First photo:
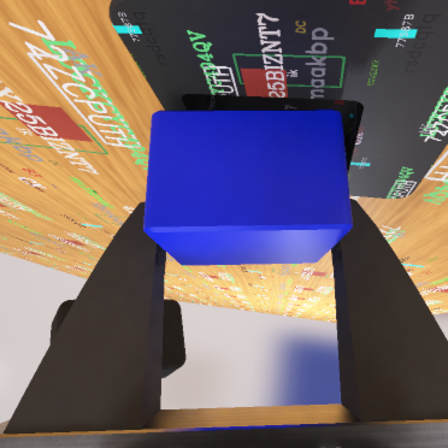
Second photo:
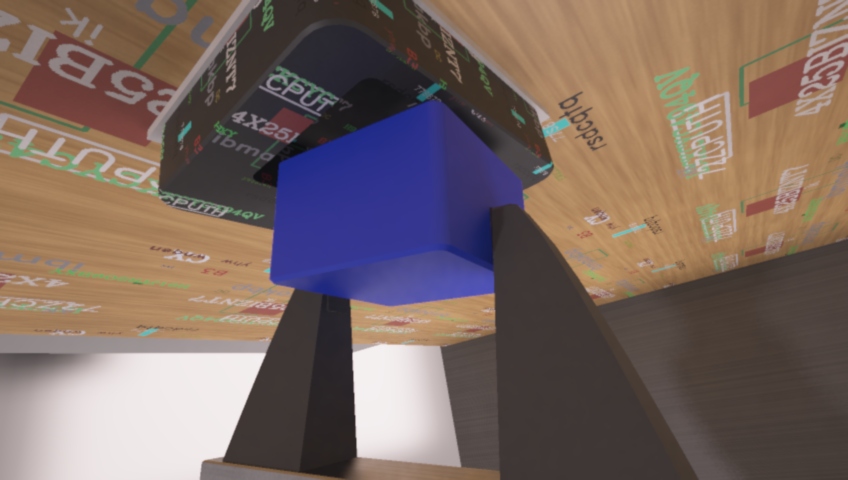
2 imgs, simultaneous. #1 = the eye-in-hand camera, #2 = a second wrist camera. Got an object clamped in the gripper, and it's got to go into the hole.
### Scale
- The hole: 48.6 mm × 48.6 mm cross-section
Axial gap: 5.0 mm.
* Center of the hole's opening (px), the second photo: (376, 165)

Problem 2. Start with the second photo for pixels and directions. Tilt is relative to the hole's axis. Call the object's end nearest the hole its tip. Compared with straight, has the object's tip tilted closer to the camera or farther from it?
Closer to the camera.

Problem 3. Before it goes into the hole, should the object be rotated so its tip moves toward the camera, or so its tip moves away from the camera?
It should be rotated so its tip moves away from the camera.
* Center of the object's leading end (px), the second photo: (407, 171)
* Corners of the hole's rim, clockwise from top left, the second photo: (248, 179), (368, 73), (495, 152), (380, 218)
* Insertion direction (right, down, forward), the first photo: [0.13, -0.94, 0.32]
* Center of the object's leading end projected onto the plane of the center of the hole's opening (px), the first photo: (250, 137)
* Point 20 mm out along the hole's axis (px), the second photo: (385, 230)
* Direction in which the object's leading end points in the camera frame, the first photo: [-0.02, -0.95, 0.30]

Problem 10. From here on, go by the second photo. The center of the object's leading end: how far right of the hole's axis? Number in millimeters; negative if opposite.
8
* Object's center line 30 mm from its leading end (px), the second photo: (408, 281)
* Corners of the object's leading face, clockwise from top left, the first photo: (154, 110), (338, 109), (310, 178), (185, 180)

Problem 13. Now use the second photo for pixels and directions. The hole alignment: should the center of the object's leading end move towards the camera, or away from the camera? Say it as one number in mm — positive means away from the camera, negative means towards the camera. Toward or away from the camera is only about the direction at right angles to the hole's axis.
3

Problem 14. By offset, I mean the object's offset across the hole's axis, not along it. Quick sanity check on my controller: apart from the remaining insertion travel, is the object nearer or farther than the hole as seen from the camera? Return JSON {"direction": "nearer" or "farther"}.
{"direction": "nearer"}
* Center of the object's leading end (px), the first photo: (247, 151)
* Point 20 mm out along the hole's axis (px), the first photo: (267, 202)

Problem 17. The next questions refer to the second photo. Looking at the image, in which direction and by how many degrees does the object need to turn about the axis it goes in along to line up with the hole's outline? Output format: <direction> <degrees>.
counterclockwise 8

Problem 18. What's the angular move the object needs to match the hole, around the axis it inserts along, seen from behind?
8 degrees counterclockwise
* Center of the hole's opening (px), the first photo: (275, 143)
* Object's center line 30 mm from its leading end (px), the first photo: (249, 247)
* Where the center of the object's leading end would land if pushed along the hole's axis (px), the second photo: (404, 156)

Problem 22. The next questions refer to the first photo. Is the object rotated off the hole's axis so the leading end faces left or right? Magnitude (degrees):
Left, 9°

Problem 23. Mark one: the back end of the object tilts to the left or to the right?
right

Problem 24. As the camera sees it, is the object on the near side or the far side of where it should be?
the near side
